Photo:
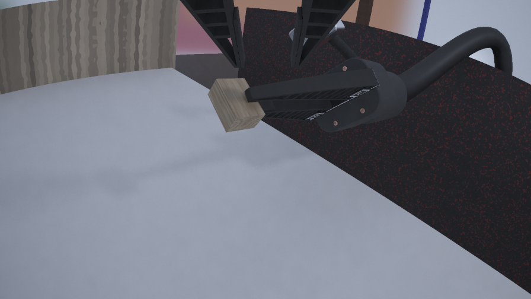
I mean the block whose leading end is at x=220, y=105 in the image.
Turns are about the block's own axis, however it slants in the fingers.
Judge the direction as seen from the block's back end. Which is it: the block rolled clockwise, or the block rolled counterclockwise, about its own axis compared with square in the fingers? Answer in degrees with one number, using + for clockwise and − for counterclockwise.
13.9
